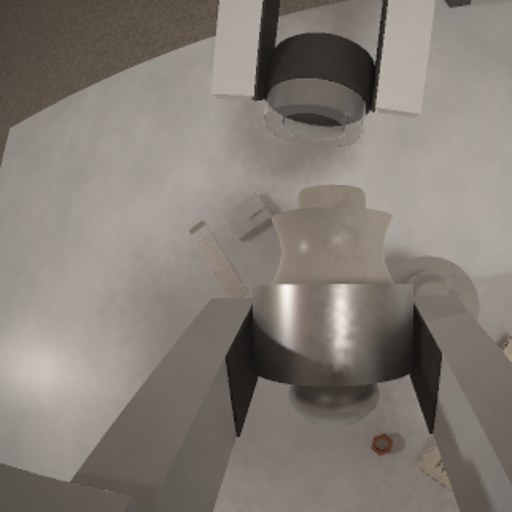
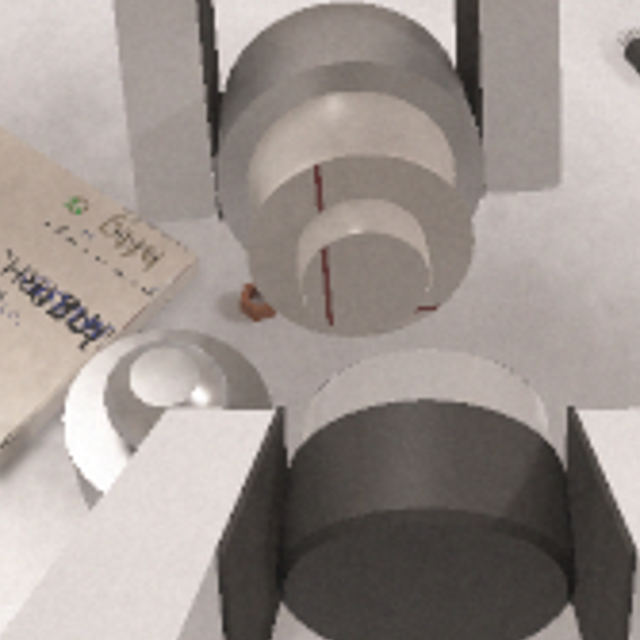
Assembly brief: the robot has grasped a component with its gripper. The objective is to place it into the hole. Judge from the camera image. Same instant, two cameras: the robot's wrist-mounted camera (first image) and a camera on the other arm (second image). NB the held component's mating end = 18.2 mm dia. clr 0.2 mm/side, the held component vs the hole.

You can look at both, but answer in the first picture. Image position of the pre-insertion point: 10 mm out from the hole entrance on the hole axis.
(308, 159)
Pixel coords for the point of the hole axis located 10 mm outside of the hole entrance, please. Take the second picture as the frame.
(426, 370)
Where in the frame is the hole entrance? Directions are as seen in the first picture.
(313, 128)
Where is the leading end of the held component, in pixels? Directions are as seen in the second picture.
(365, 284)
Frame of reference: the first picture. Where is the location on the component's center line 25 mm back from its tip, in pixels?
(332, 286)
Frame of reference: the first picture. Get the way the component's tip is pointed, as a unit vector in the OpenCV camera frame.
[-0.01, -1.00, 0.07]
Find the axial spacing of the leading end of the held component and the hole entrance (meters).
0.0208
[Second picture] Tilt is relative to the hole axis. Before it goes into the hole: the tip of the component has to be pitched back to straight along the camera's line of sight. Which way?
Away from the lens
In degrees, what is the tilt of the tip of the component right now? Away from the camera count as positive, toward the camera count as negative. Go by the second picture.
-3.5°
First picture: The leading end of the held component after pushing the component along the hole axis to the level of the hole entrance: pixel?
(340, 123)
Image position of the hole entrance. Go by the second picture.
(426, 430)
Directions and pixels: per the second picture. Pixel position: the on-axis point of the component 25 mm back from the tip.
(351, 181)
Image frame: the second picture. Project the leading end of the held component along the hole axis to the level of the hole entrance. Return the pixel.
(358, 402)
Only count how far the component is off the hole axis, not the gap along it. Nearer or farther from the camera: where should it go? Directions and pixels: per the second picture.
farther
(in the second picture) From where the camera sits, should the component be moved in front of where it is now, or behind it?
behind
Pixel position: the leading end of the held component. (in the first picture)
(331, 192)
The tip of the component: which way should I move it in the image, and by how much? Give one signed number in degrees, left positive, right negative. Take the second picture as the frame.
7.6°
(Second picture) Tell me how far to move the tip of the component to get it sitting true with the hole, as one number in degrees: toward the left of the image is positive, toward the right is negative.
7.6°
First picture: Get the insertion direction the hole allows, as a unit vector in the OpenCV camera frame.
[0.12, -0.98, 0.13]
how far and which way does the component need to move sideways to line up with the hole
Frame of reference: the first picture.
7.7 mm left
